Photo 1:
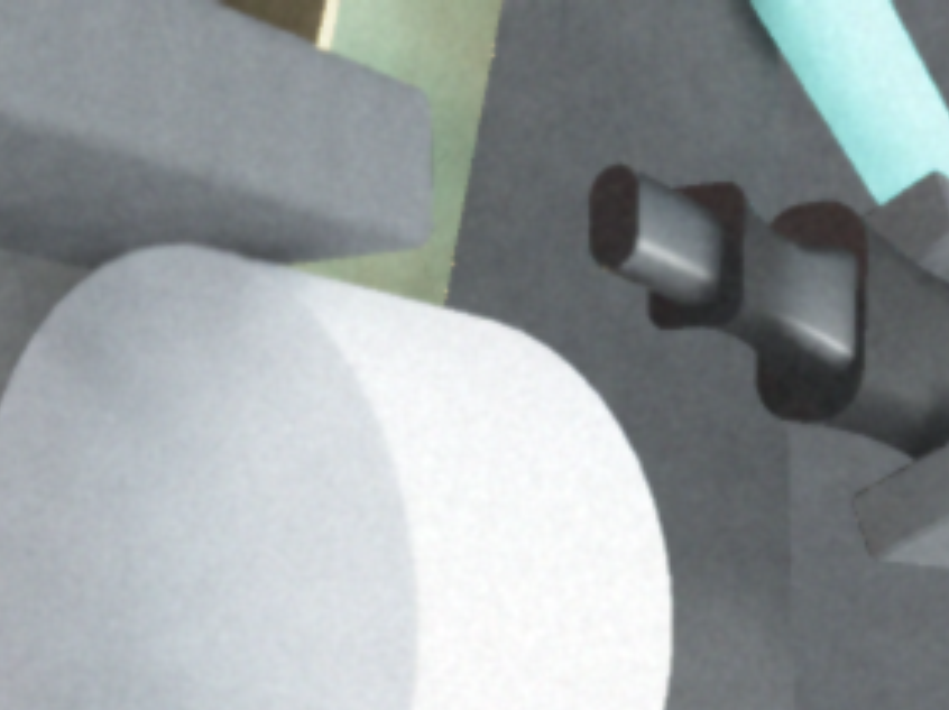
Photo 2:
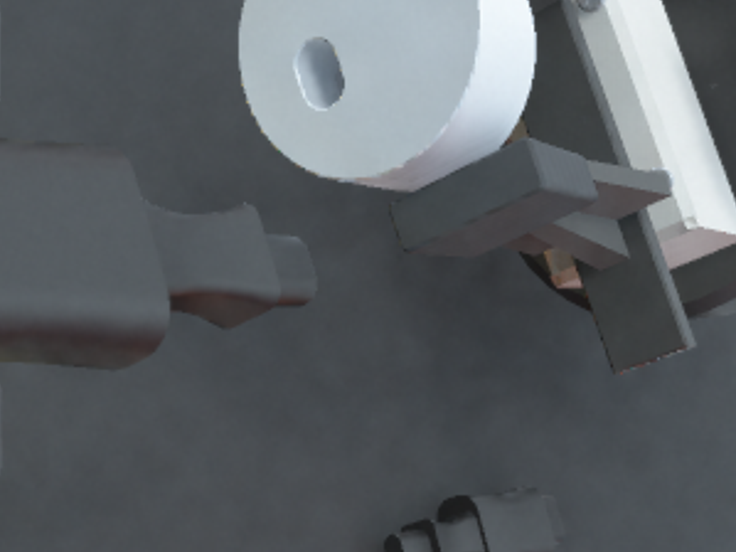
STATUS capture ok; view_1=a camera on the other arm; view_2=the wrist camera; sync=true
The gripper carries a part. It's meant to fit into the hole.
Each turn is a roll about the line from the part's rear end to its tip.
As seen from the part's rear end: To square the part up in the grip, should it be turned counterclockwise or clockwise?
clockwise
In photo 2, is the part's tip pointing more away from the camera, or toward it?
away
